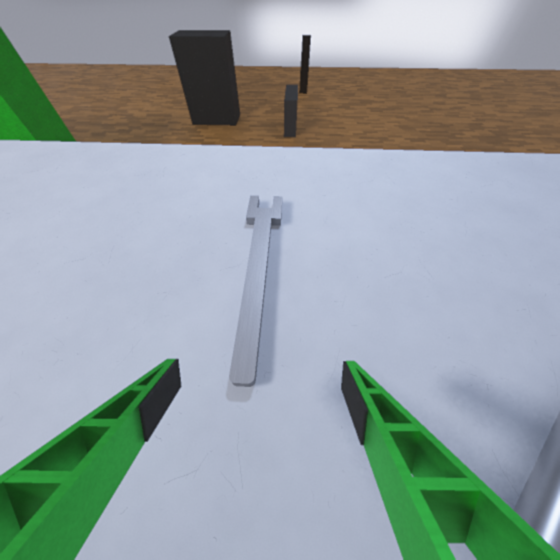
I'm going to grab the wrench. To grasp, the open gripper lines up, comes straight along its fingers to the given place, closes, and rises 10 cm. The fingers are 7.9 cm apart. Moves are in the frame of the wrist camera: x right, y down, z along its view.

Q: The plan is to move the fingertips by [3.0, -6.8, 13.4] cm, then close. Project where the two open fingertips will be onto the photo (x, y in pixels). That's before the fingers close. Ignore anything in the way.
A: [262, 258] and [336, 259]

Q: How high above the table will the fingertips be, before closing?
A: 0.9 cm

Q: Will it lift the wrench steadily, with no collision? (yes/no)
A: no
